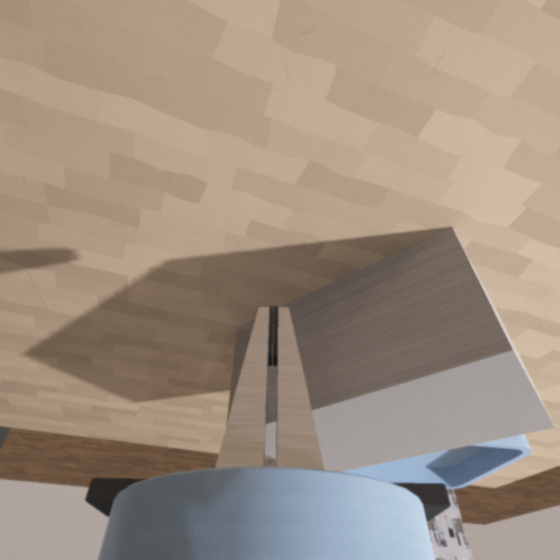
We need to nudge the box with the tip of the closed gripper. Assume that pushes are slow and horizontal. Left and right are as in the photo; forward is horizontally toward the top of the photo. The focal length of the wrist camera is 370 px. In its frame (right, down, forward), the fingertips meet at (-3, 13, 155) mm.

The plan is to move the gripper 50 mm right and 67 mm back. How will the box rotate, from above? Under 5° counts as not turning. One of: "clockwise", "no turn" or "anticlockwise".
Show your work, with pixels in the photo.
The push goes from (273, 311) to (366, 388).
In the photo, it goes mostly right.
The center of mass is at (373, 370). Projected to the push's height, it's at (378, 397).
The push's line passes through the center of mass.
Pushing right, through the center of mass, slides it with almost no turn.
Answer: no turn

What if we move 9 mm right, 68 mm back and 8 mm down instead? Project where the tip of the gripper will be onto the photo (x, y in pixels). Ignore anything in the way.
(291, 375)

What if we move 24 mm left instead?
(217, 311)

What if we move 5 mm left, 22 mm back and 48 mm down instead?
(266, 266)

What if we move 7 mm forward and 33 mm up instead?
(271, 374)

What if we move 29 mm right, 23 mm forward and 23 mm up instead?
(359, 323)

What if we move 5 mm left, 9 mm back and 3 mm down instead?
(262, 319)

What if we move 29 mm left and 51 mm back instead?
(218, 372)

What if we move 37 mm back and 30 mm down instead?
(275, 309)
